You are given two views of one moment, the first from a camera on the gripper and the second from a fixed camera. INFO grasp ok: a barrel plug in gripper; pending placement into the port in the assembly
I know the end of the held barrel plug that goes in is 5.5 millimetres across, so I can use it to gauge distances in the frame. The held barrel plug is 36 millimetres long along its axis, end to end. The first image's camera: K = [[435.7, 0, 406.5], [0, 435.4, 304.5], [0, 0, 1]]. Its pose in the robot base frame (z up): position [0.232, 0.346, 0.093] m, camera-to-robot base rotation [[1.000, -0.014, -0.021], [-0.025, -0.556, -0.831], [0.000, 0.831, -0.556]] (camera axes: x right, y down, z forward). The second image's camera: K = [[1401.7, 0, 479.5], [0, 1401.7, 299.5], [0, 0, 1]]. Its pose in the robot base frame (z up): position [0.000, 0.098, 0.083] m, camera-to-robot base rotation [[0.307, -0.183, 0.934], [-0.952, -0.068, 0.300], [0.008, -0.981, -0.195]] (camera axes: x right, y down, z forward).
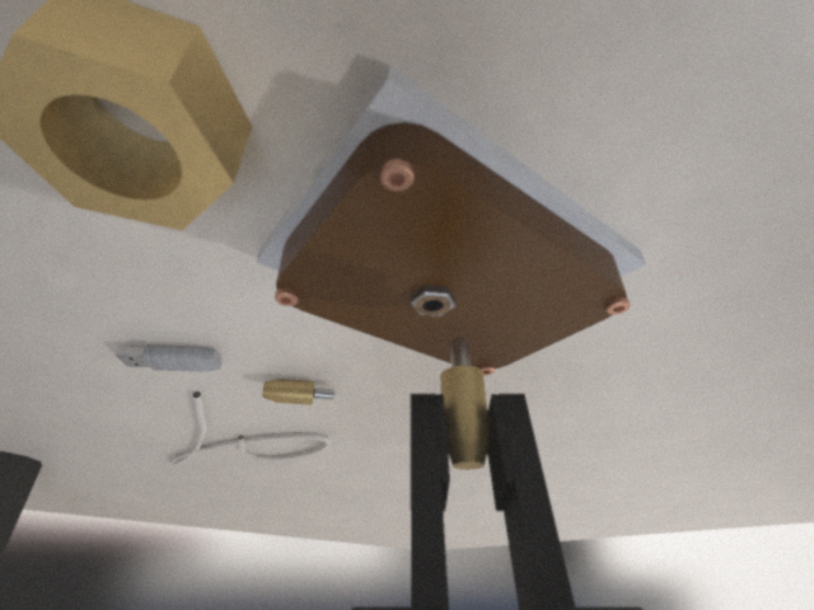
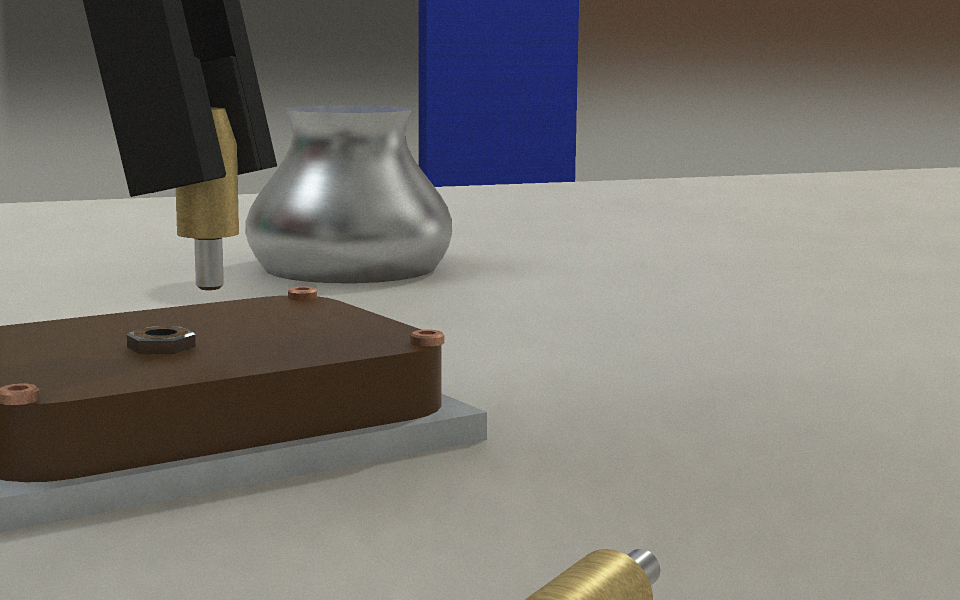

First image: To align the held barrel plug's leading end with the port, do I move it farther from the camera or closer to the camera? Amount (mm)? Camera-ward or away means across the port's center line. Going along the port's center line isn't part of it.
Closer, 7.5 mm
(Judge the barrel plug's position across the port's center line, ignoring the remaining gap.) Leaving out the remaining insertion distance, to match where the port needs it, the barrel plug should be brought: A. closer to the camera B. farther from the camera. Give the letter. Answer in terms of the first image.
A
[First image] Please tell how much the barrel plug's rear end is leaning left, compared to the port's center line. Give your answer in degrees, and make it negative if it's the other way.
0
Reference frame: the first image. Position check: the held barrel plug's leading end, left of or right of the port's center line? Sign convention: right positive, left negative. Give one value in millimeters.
7.0
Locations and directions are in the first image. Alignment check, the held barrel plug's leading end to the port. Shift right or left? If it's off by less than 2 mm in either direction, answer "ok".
Left
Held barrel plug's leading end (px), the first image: [459, 340]
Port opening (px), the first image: [433, 305]
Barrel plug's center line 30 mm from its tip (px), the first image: [467, 443]
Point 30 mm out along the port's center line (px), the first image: [437, 404]
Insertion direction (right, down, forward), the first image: [0.00, -0.83, 0.56]
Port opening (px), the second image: [160, 332]
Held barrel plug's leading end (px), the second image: [209, 288]
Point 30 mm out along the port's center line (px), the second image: [155, 180]
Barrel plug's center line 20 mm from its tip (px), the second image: [206, 188]
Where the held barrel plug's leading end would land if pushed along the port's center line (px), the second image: [211, 327]
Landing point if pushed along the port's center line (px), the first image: [457, 317]
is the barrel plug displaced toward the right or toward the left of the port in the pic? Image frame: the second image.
toward the right
